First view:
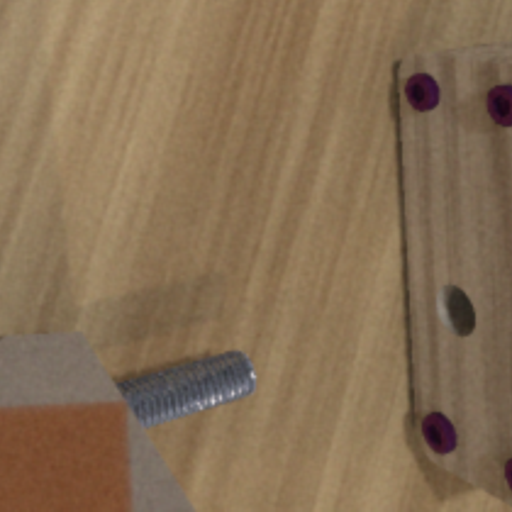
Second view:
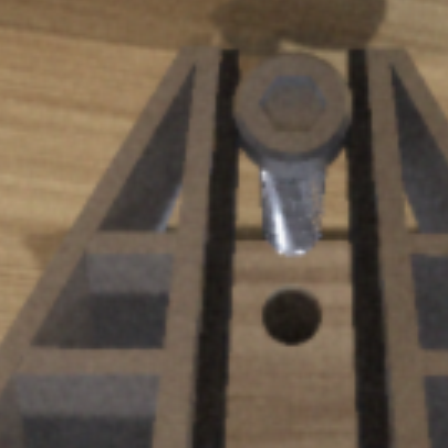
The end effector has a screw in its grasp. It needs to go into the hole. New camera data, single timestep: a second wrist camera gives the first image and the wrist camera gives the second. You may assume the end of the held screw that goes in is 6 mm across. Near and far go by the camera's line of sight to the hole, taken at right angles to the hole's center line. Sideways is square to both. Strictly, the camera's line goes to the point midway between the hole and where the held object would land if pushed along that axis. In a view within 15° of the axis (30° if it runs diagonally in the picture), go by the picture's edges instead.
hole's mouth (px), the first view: (455,310)
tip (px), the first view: (243,372)
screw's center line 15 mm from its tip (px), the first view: (143,402)
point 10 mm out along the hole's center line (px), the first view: (405,326)
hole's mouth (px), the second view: (291,315)
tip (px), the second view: (292,226)
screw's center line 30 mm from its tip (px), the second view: (292,125)
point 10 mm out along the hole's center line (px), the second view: (292,296)
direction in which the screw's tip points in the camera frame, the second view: [-0.01, 0.48, 0.88]
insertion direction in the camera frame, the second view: [-0.01, 0.48, 0.88]
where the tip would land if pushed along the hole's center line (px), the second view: (291,309)
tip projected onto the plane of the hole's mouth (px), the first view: (452,309)
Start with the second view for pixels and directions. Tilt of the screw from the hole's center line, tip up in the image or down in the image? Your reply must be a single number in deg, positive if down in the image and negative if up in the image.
0
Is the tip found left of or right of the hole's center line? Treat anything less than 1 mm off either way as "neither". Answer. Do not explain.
neither
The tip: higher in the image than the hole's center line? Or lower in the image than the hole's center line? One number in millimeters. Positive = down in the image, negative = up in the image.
-0.7
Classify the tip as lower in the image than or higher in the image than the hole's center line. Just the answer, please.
higher
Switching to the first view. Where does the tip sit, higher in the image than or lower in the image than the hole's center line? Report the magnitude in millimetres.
higher, 0.3 mm
